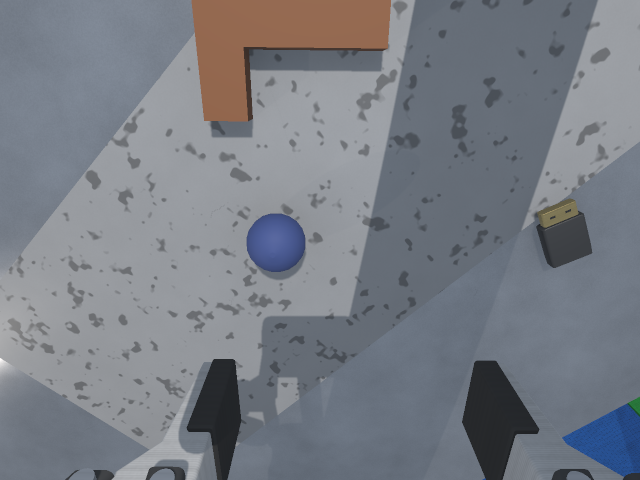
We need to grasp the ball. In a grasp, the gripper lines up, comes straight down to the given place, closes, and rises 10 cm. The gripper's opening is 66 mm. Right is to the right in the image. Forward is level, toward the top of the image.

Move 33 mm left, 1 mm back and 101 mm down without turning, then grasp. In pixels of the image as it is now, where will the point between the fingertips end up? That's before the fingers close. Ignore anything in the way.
[275, 250]

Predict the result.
It slips out of the fingers as they lift.

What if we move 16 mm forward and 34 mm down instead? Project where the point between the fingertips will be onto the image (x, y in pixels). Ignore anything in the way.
[346, 284]

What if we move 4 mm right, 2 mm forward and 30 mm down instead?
[358, 324]
